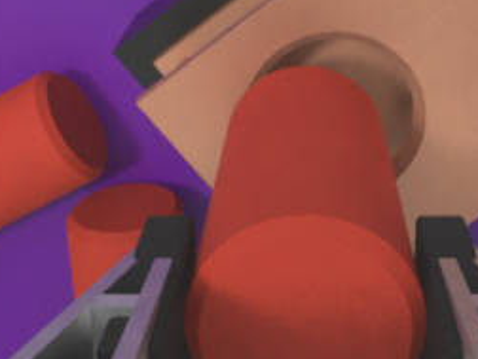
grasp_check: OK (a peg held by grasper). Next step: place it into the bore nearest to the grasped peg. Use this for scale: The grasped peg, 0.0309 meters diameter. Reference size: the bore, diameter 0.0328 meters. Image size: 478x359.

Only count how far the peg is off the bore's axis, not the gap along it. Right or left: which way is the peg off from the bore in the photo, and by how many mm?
Left, 6.2 mm
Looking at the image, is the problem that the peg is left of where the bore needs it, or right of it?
It's left of it.
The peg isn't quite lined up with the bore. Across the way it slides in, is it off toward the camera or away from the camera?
away
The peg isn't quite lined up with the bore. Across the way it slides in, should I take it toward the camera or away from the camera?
toward
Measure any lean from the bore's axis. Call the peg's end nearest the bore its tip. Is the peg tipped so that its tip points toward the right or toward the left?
Its tip points toward the right.
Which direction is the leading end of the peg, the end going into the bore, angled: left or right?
right
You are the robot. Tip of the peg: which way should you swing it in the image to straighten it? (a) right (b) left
b
